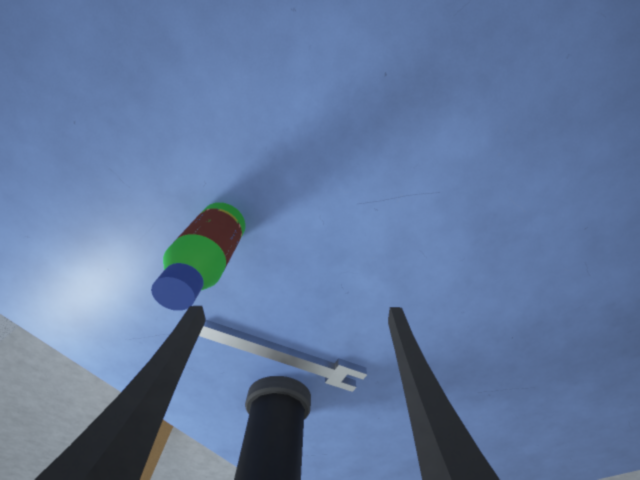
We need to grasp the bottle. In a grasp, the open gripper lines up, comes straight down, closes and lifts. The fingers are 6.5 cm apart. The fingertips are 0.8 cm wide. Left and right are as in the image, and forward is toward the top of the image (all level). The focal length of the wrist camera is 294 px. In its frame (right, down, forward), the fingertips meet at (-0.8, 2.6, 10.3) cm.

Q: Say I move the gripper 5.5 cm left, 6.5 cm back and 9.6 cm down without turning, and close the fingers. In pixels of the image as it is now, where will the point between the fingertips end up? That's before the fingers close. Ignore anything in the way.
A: (237, 288)

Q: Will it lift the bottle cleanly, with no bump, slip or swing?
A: No

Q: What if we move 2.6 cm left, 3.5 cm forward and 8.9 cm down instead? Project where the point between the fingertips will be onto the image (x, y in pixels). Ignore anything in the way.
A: (260, 154)

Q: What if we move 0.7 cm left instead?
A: (275, 312)
